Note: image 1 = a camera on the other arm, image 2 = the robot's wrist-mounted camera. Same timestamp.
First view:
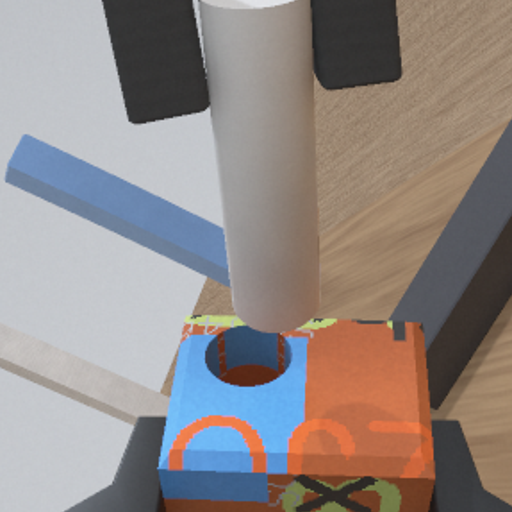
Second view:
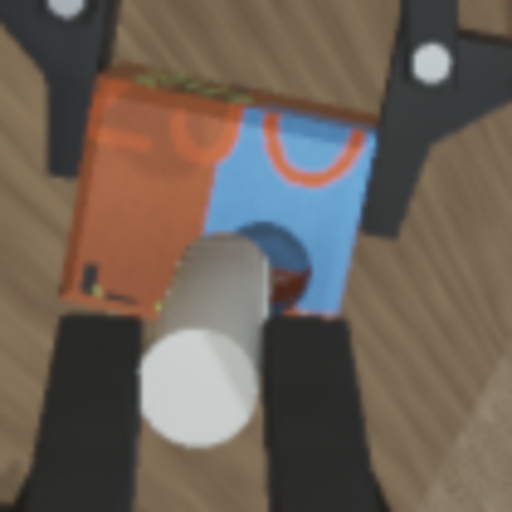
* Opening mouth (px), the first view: (248, 354)
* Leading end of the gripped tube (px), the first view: (277, 306)
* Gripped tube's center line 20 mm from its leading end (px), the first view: (267, 180)
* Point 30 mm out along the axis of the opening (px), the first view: (240, 177)
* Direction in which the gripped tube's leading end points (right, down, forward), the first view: [0.03, 0.64, 0.76]
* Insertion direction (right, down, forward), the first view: [-0.02, 0.63, 0.78]
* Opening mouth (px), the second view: (262, 270)
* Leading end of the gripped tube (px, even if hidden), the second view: (223, 277)
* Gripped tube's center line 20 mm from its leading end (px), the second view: (212, 320)
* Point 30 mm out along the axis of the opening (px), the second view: (240, 328)
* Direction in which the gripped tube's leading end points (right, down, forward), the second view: [0.09, -0.26, 0.96]
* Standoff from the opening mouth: 9.6 mm
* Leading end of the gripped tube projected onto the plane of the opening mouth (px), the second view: (230, 260)
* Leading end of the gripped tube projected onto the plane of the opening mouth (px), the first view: (277, 357)
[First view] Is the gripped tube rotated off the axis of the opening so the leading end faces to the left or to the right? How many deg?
3° right
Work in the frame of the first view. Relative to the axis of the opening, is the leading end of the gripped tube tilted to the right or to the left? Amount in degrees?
3° right
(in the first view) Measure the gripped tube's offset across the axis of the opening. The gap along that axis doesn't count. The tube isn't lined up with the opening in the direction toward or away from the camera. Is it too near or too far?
Too near
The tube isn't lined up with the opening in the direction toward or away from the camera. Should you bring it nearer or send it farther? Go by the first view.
Farther
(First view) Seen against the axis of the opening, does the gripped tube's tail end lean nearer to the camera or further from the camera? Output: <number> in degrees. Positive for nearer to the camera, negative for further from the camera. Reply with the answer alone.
-1
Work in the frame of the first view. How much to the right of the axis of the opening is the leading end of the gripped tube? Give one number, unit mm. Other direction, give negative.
4.2
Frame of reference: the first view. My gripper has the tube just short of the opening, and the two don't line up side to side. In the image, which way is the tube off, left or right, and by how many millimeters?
Right, 4.2 mm
